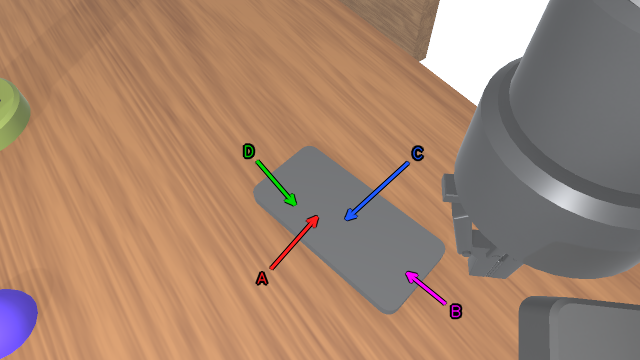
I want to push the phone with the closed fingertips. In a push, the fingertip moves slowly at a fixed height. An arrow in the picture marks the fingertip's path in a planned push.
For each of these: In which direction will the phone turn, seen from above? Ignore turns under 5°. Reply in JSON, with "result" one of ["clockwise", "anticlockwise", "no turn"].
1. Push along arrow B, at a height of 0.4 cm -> {"result": "no turn"}
